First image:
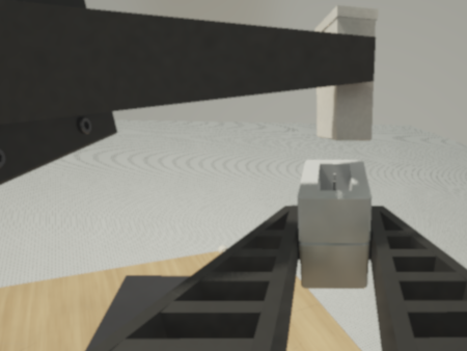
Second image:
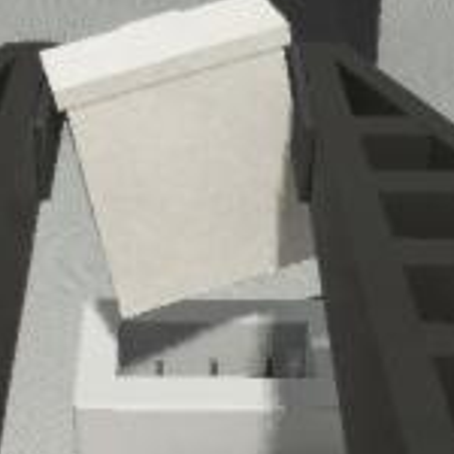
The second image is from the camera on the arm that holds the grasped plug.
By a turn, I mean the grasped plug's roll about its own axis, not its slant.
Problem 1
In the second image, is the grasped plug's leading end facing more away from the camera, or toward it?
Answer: Away
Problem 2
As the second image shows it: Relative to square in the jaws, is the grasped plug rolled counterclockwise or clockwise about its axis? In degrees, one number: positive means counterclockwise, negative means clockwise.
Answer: 15
